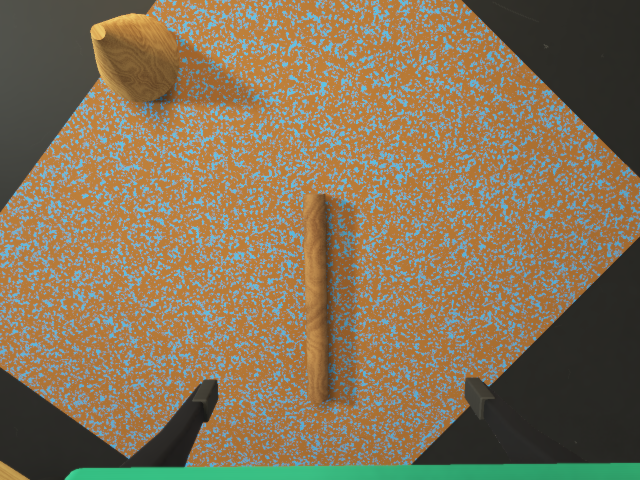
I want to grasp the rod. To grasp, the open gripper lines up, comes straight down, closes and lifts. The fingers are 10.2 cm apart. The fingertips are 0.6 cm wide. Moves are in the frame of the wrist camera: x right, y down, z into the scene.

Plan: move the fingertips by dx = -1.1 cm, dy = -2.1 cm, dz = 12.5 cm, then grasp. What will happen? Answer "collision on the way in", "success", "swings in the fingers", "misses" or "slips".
success

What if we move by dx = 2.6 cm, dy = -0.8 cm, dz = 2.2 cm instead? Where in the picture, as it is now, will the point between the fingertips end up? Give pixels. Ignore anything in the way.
[393, 352]

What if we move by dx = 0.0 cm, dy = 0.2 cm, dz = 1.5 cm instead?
[339, 380]
